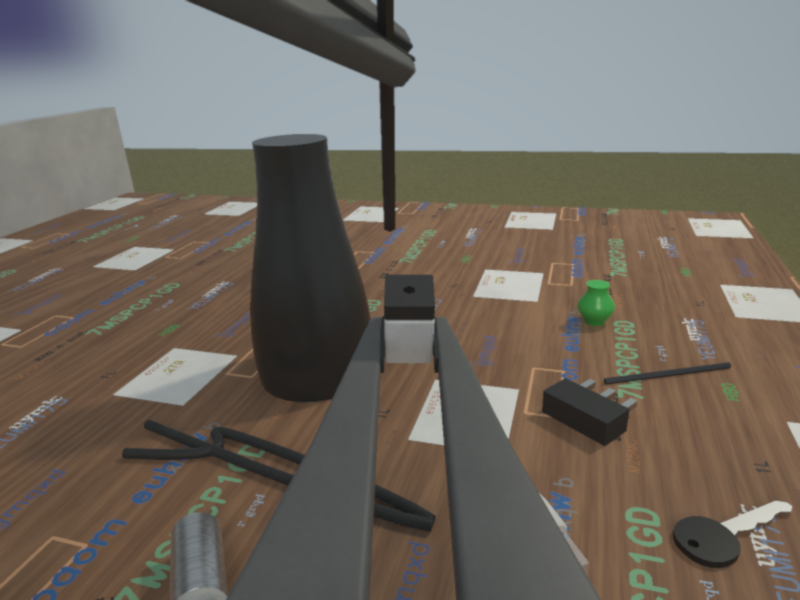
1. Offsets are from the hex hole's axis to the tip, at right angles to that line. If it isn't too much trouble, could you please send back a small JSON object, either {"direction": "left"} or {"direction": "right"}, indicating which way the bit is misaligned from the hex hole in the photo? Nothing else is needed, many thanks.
{"direction": "left"}
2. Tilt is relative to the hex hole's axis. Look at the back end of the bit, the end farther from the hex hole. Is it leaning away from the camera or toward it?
Toward it
